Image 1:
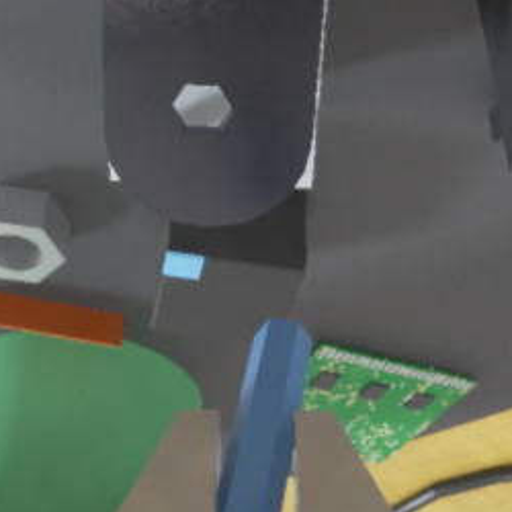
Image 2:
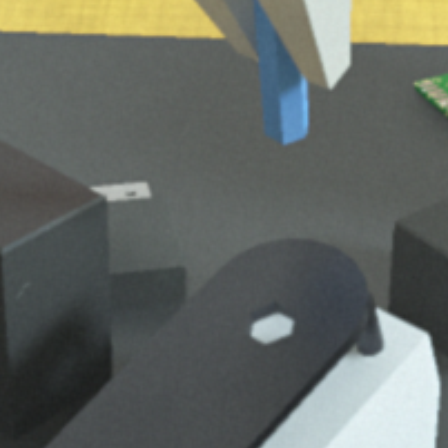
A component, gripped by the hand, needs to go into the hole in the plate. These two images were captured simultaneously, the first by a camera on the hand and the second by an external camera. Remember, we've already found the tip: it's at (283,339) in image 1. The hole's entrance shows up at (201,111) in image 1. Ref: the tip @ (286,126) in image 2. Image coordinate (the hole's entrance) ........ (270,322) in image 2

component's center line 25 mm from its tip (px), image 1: (254,477)
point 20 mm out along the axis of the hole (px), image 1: (192,185)
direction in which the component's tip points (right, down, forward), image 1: [0.13, -0.62, 0.77]
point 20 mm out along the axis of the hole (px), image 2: (245,243)
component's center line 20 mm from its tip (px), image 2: (280,43)
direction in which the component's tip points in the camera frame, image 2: [0.08, 0.59, 0.80]
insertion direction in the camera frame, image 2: [0.22, 0.63, 0.75]
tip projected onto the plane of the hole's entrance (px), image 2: (306,199)
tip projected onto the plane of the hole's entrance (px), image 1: (281,263)
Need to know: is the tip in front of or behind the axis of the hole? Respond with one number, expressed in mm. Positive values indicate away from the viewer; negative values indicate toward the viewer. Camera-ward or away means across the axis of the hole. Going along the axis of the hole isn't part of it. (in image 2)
24.9
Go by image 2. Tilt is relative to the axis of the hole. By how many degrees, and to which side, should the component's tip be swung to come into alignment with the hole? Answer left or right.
7 degrees, right
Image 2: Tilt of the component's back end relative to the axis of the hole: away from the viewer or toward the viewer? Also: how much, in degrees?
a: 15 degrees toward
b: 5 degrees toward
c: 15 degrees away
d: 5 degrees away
b
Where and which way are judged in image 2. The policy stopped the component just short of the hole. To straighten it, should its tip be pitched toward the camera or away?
Its tip should be pitched toward the camera.
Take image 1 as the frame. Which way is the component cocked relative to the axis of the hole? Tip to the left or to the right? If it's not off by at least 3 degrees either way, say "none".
right
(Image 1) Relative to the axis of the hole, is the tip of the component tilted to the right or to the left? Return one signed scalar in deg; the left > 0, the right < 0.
-9
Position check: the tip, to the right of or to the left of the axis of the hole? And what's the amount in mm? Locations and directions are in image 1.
right, 12.1 mm
